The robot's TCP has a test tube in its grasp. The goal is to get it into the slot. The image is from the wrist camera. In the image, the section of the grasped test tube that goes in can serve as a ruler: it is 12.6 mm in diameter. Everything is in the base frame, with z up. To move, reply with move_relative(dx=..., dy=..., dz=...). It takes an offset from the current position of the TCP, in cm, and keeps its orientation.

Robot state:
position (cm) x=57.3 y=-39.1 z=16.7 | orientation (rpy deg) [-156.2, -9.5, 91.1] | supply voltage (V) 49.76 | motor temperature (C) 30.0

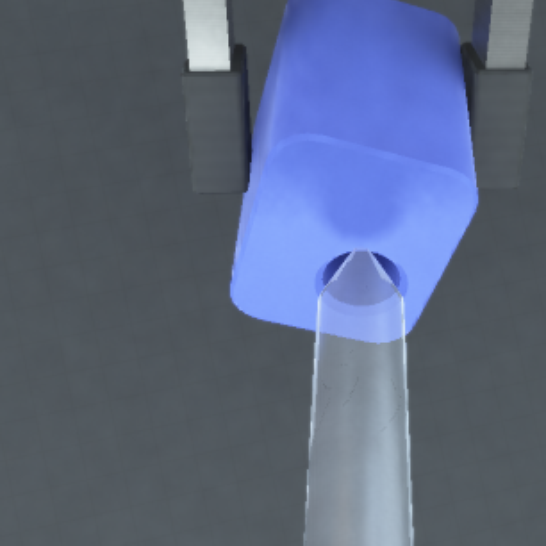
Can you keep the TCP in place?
move_relative(dx=0.0, dy=0.0, dz=0.0)
